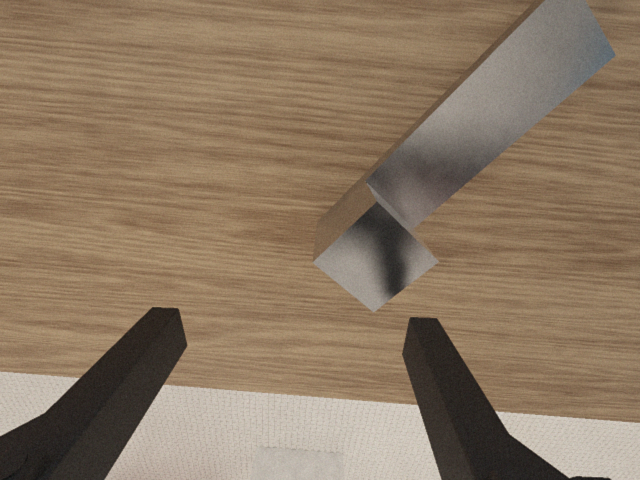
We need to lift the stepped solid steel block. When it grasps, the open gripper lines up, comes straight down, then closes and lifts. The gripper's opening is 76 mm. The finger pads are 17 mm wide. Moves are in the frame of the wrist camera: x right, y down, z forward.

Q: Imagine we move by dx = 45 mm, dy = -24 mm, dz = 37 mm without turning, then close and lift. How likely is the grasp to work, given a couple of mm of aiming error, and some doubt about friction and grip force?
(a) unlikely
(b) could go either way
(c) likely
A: a

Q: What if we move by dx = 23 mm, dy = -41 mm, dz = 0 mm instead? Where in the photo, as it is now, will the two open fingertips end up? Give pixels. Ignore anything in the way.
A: [251, 209] and [474, 217]

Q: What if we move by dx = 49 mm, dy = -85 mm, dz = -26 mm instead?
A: [328, 21] and [639, 28]
